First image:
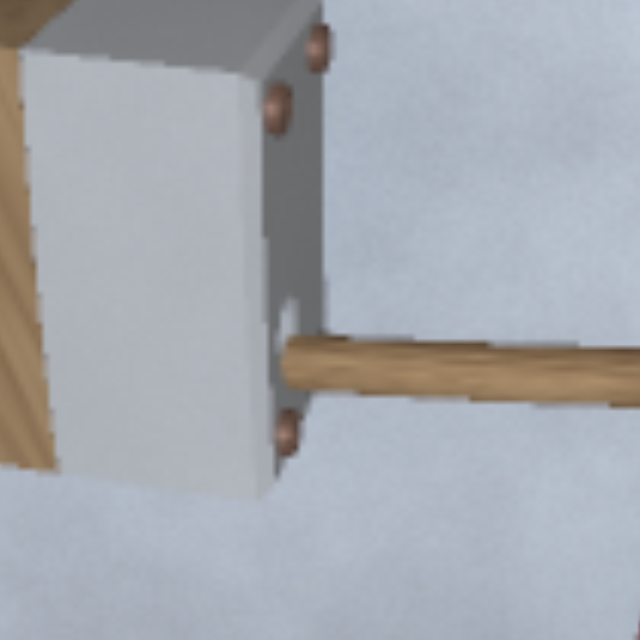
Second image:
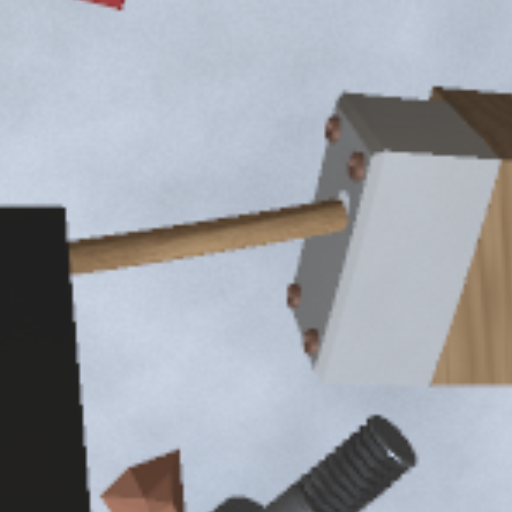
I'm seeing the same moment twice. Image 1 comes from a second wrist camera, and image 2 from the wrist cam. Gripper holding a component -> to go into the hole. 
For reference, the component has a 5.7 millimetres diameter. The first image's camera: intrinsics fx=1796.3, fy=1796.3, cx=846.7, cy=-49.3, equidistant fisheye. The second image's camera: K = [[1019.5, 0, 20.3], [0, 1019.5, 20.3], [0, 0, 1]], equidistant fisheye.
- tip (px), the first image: (294, 362)
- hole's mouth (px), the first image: (287, 329)
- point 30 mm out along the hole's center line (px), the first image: (576, 360)
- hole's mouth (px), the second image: (342, 209)
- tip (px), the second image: (340, 214)
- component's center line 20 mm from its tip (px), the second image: (232, 233)
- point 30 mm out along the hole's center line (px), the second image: (178, 196)
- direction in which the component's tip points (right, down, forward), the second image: [0.99, -0.11, 0.11]
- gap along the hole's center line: 1.8 mm
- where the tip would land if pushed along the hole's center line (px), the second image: (349, 215)
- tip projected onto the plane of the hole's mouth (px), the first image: (277, 360)

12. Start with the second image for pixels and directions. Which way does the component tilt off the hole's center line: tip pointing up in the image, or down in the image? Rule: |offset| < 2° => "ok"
up

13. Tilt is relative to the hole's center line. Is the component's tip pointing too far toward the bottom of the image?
No

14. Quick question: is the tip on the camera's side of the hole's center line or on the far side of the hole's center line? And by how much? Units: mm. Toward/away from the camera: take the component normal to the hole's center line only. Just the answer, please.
4.4 mm to the camera's side

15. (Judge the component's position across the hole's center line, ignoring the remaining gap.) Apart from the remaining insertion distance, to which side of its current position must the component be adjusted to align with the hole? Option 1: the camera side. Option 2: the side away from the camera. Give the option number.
2

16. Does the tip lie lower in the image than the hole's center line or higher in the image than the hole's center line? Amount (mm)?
0.9 mm lower

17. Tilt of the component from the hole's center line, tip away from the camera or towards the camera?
away

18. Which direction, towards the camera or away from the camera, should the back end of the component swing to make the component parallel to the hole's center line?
away

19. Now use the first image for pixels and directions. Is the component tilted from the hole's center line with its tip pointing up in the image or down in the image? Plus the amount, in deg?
3° down

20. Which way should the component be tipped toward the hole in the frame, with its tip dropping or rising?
rising

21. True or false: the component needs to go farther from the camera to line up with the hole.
True

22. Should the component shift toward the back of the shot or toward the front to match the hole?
Toward the back
